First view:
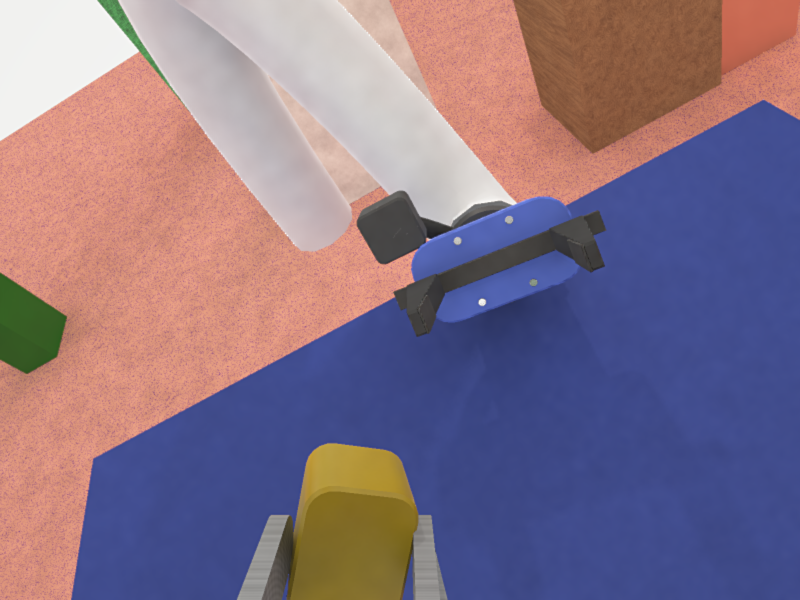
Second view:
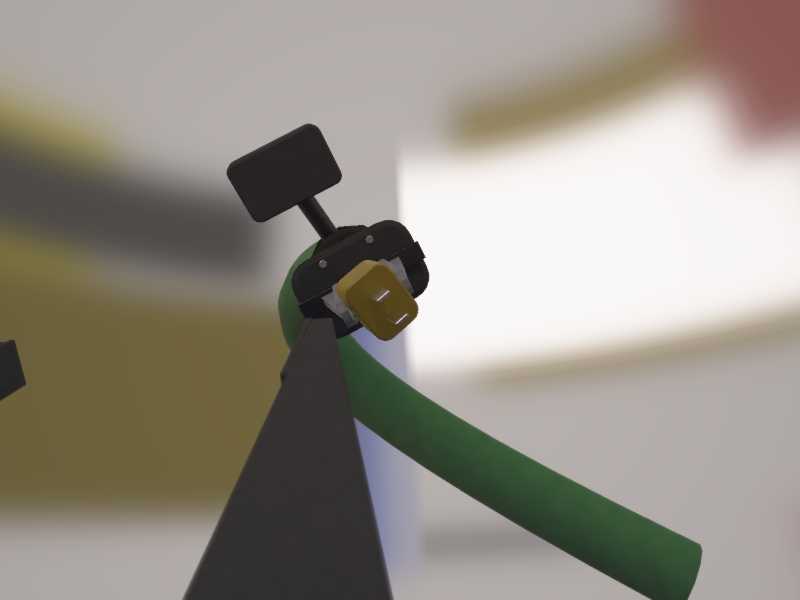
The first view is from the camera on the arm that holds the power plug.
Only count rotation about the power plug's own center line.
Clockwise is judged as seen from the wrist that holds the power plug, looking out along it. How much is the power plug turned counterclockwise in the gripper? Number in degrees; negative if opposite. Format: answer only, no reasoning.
-11
